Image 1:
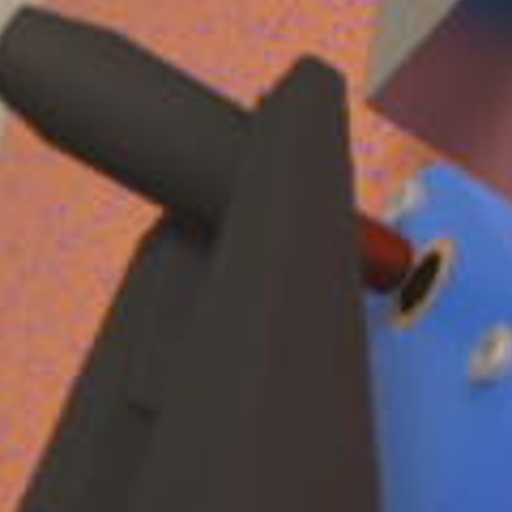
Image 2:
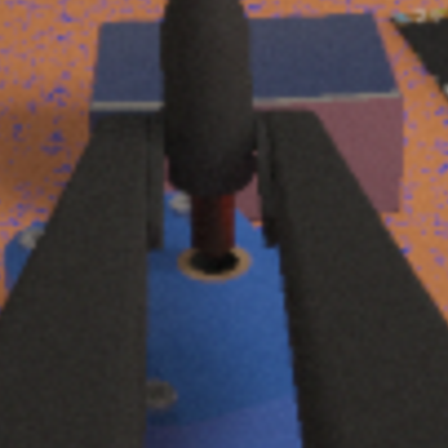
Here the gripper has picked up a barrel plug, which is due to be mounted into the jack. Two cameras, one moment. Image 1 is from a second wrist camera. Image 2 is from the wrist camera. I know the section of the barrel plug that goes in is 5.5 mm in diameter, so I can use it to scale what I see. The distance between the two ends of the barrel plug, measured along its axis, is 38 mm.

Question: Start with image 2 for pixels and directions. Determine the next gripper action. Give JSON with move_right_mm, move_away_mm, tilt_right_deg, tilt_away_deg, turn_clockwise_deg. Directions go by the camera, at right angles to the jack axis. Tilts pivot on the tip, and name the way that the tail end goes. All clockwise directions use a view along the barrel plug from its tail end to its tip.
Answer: {"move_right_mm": 0.0, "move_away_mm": 0.0, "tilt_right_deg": 0, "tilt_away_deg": 0, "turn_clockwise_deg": 0}
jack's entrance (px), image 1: (420, 282)
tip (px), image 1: (400, 271)
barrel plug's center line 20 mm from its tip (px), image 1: (199, 155)
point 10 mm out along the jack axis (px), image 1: (322, 226)
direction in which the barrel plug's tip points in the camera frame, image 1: [0.78, 0.51, 0.35]
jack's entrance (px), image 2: (214, 261)
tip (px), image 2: (213, 248)
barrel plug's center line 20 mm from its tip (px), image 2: (207, 111)
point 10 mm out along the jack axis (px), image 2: (211, 196)
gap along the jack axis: 2 mm
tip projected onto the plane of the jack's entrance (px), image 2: (214, 261)
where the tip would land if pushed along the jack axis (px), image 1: (420, 282)
